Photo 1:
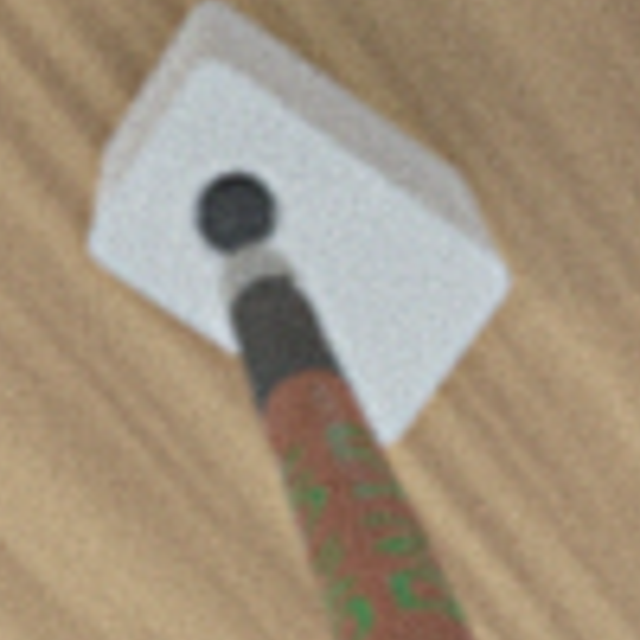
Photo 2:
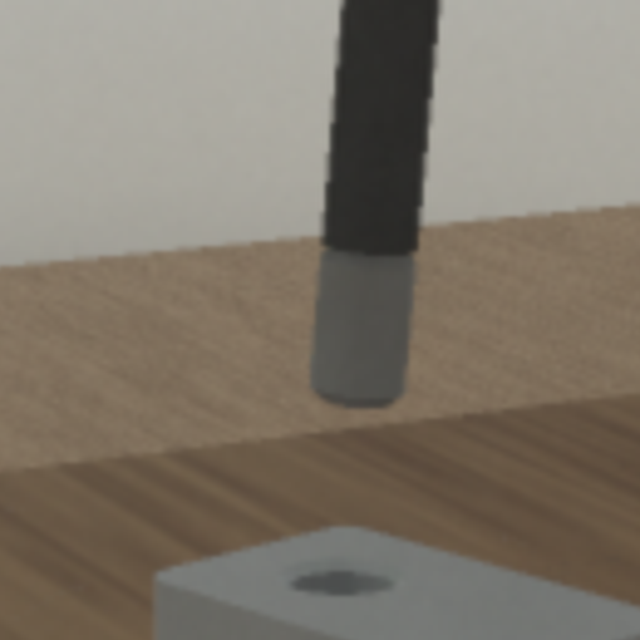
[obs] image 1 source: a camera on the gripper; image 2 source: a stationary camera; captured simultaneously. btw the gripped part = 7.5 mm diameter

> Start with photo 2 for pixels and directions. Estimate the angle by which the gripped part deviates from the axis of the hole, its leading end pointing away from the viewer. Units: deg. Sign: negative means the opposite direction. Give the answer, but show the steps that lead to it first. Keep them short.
If it were straight, the gripped part would be seen about 76° from end-on
It's seen about 77° from end-on
Its back end leans 77 - 76 = 1° away from the viewer, so its leading end points toward the viewer
Answer: -1
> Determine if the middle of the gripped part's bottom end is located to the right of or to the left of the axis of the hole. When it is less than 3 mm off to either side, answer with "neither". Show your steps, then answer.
Leading end at (355, 400), hole at (341, 576)
Gap along the axis ≈ 15.0 mm
Pushed straight in, it lands at (355, 586)
Its miss has a component of 14.1 px to the right
Scale that way ≈ 12.67 px/mm
Offset = 14.1 / 12.67 = 1.1 mm
Answer: neither
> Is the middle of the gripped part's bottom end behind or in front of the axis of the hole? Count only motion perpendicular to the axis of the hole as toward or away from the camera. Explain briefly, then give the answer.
Photo 2: leading end at (355, 400), hole at (341, 576)
Photo 1: leading end at (256, 283), hole at (236, 216)
Let g be the gap along the axis, d the offset away from photo 2's camera, and s the offset to the right in photo 2
s ≈ 1.1 mm
In photo 2 it looks 13.6 mm out along the axis: 0.96 g + 0.28 d = 13.6
In photo 1 it looks 5.9 mm out along the axis: 0.24 g - 0.96 d - 0.15 s = 5.9
Solving: g = 14.9 mm, d = -2.6 mm
Answer: in front
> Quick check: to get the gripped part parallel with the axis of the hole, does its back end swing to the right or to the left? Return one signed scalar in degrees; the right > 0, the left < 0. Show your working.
Leading end at (355, 400)
30 mm back along its center line: (389, 15)
If it were straight, that would be at (356, 14)
The difference has a component of 33.0 px to the right
At about 13.23 px/mm, that's 33.0 / 13.23 = 2.5 mm
Its back end leans asin(2.5 / 30) = 5° that way, so its leading end points to the left
Answer: -5
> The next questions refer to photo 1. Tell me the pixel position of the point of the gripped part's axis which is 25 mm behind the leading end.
(287, 358)
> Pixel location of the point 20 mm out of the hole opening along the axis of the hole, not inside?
(239, 271)
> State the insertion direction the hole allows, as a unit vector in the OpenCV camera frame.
[-0.02, -0.51, 0.86]
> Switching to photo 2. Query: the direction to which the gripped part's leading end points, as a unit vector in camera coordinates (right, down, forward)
[-0.08, 0.97, 0.24]
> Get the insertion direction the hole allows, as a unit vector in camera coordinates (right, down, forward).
[0.00, 0.97, 0.25]
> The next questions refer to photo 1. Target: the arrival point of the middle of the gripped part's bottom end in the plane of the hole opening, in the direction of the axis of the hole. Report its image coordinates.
(253, 241)
